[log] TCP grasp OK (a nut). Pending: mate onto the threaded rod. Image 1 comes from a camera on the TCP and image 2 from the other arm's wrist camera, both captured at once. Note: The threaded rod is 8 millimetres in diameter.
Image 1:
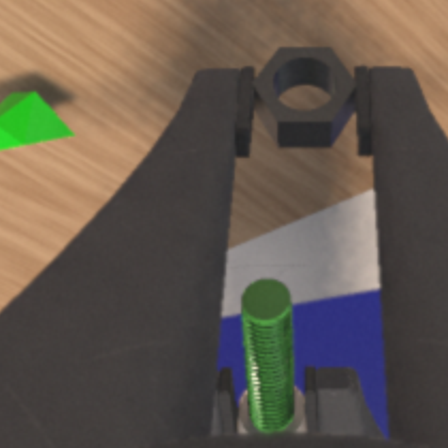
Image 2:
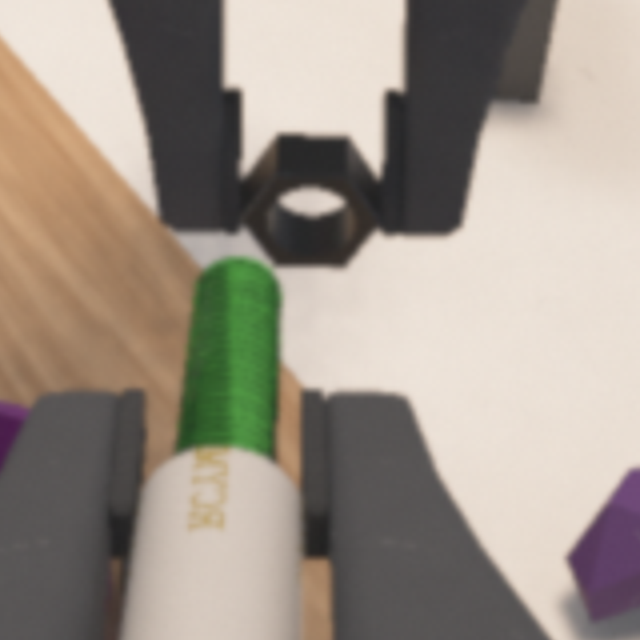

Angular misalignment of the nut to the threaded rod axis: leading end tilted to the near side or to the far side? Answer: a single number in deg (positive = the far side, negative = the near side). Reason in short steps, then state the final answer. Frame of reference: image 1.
If it were straight, the nut would be seen about 45° from end-on
It's seen about 34° from end-on
Its back end leans 45 - 34 = 11° to the near side, so its leading end points to the far side
Final answer: 11
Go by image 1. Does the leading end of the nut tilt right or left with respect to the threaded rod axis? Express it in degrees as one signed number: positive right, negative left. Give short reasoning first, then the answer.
Leading end at (304, 111)
10 mm back along its center line: (304, 69)
If it were straight, that would be at (303, 58)
The difference has a component of 0.1 px left
At about 7.2 px/mm, that's 0.1 / 7.2 = 0.0 mm
Its back end leans asin(0.0 / 10) = 0° that way
Final answer: 0
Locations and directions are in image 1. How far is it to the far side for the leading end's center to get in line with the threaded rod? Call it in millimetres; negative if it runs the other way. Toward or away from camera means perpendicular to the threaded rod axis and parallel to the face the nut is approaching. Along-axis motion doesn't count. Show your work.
Image 1: leading end at (304, 111), threaded rod at (266, 298)
Image 2: leading end at (310, 223), threaded rod at (238, 292)
Let g be the gap along the axis, d the offset away from image 1's camera, and s the offset to the right in image 1
s ≈ 6.7 mm
In image 1 it looks 24.8 mm out along the axis: 0.59 g + 0.81 d - 0.03 s = 24.8
In image 2 it looks 7.5 mm out along the axis: 0.53 g - 0.85 d + 0.01 s = 7.5
Solving: g = 29.3 mm, d = 9.5 mm
Final answer: -9.5
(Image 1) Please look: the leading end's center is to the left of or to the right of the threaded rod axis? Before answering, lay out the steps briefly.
Leading end at (304, 111), threaded rod at (266, 298)
Gap along the axis ≈ 29.2 mm
Pushed straight on, it lands at (307, 244)
Its miss has a component of 43.2 px right
Scale that way ≈ 6.43 px/mm
Offset = 43.2 / 6.43 = 6.7 mm
Final answer: Right
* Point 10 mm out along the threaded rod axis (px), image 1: (263, 255)
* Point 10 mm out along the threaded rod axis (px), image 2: (242, 233)
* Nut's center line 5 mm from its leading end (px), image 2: (311, 192)
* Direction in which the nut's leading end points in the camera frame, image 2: [-0.04, 0.59, -0.80]
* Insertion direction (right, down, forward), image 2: [-0.03, 0.43, -0.90]
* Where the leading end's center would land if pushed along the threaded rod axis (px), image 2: (308, 390)
